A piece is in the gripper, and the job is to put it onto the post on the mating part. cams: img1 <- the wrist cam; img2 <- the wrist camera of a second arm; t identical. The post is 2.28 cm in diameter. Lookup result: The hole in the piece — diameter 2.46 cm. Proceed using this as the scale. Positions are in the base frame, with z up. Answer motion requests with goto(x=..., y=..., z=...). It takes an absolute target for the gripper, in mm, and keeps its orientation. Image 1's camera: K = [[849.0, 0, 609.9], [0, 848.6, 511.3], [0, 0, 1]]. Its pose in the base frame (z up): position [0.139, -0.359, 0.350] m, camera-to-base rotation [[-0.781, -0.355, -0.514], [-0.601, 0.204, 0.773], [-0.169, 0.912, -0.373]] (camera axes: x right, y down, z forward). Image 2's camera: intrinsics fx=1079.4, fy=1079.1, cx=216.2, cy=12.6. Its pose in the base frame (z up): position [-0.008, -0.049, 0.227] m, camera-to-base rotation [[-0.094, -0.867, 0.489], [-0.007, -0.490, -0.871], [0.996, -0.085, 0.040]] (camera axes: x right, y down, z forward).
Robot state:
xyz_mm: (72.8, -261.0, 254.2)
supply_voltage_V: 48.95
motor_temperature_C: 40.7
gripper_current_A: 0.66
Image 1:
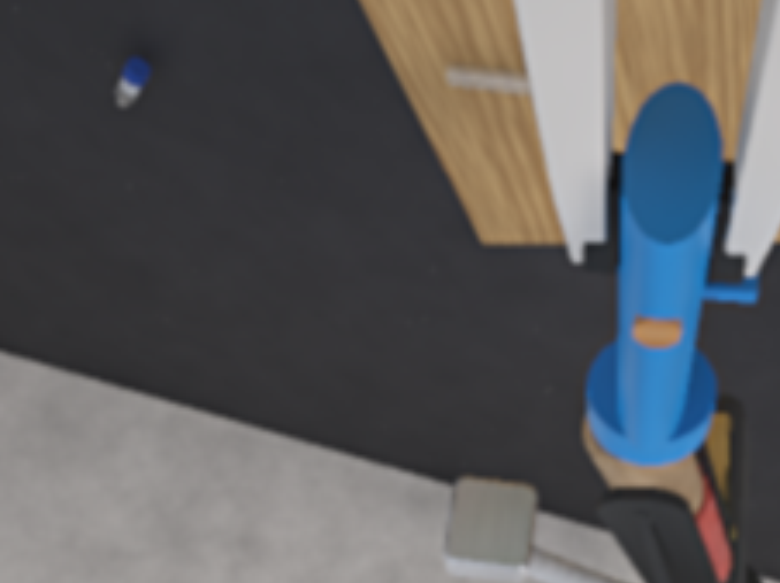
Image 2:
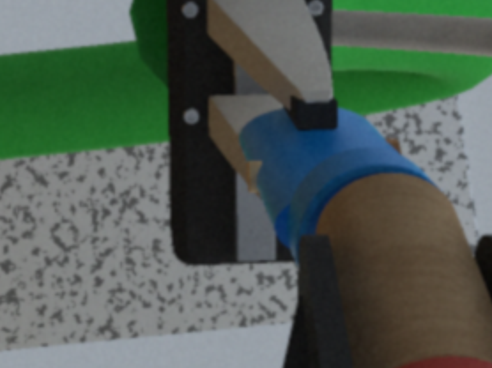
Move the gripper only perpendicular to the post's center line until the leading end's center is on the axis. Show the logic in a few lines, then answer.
Now at (72.8, -261.0, 254.2)
Move by (3.4, 4.1, 0.7)
x: 72.8 + 3.4 = 76.2
y: -261.0 + 4.1 = -256.9
z: 254.2 + 0.7 = 254.9
Final answer: goto(x=76.2, y=-256.9, z=254.9)
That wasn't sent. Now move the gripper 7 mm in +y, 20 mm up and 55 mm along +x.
goto(x=127.8, y=-254.0, z=274.2)
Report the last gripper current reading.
0.66 A
